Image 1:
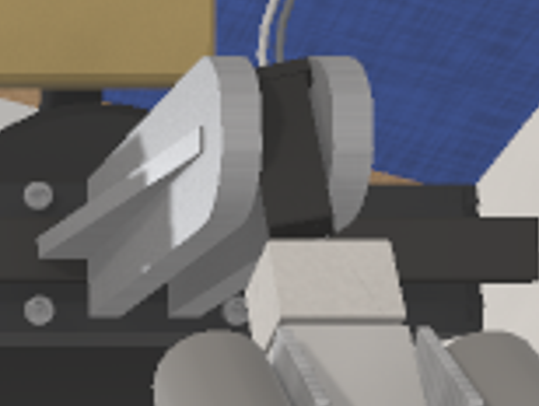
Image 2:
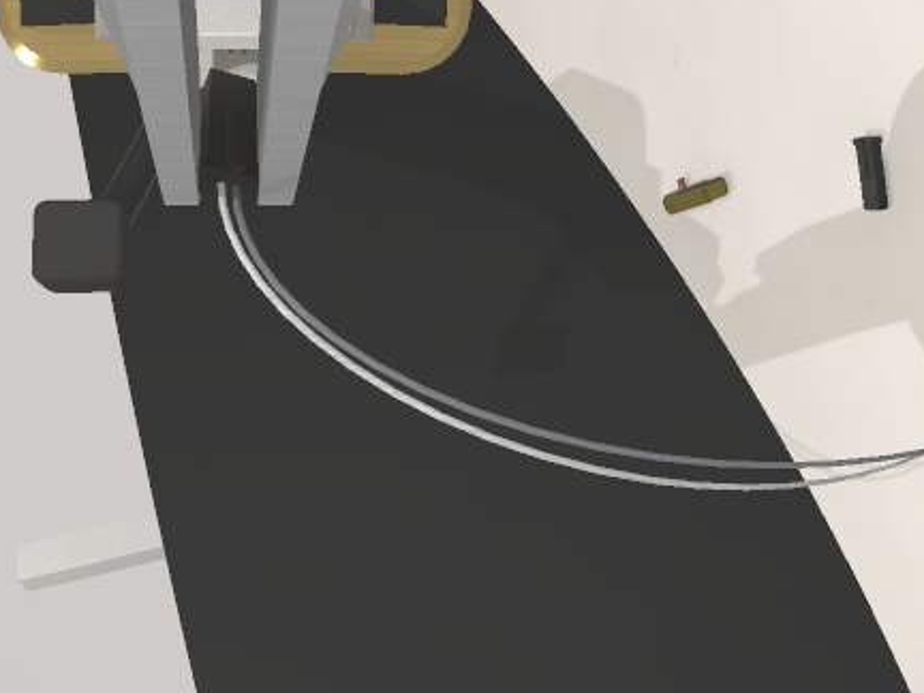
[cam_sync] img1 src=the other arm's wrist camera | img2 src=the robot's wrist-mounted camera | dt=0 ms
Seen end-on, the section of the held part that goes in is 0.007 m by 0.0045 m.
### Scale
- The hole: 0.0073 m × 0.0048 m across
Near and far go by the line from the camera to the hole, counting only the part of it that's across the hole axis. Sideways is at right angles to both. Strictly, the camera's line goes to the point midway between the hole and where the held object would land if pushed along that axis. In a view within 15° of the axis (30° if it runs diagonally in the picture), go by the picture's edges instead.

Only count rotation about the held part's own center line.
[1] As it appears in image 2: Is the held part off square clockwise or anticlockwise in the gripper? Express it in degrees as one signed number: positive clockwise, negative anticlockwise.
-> 19
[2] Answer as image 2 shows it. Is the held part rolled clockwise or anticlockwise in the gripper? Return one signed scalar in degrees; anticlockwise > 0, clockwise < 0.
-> -19
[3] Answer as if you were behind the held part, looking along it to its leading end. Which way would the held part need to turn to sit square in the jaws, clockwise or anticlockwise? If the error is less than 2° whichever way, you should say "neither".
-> Anticlockwise
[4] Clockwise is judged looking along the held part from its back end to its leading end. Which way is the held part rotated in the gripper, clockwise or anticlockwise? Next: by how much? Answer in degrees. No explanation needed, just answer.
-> Clockwise, 19°
